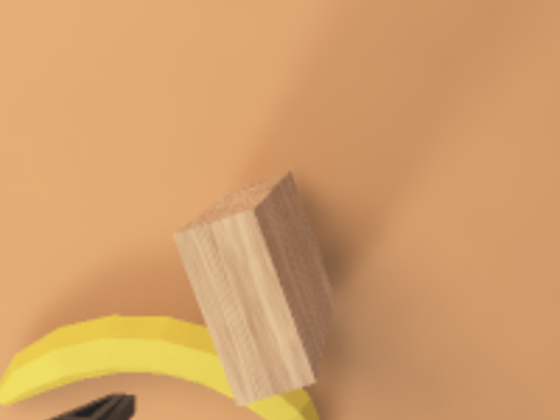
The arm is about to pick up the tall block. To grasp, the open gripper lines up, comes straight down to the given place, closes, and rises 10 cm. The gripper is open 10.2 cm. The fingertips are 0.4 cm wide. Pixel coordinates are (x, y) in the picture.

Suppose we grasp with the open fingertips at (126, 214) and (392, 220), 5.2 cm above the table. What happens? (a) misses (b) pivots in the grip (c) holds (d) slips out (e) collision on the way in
c
